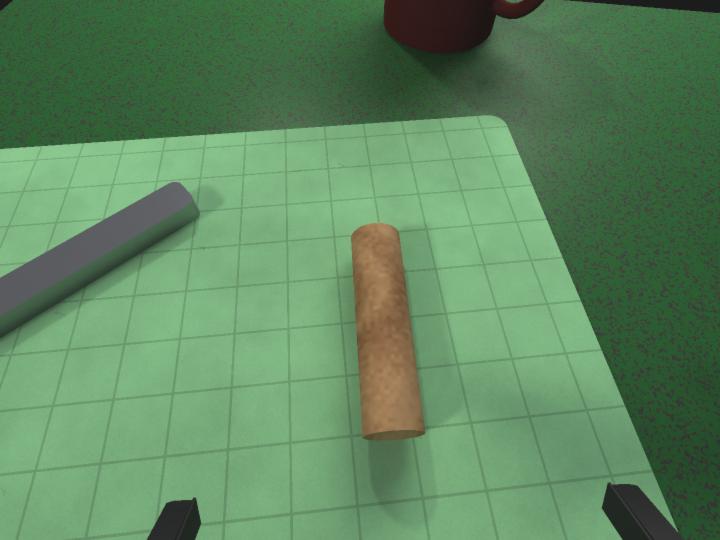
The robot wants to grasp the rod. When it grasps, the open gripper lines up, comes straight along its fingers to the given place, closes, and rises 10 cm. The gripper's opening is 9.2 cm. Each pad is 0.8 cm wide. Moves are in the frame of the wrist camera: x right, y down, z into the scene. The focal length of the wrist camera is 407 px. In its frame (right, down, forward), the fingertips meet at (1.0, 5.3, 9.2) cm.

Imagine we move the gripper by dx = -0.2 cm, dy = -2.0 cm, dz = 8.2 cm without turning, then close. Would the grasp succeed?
Yes
